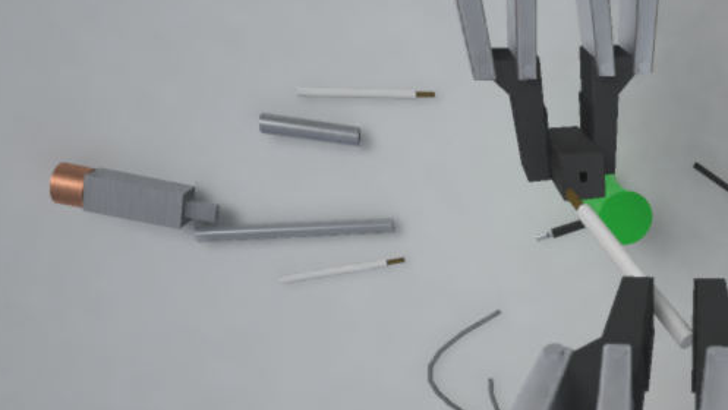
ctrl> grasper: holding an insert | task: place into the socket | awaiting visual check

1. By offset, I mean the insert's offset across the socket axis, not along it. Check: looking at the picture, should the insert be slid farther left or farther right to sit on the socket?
Farther right

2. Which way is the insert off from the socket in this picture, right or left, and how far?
Left, 7 mm

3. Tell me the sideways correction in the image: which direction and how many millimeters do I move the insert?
Right, 7 mm

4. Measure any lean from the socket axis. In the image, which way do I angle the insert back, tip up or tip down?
Tip down

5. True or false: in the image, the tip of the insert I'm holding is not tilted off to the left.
False

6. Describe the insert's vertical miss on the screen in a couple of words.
Too far down
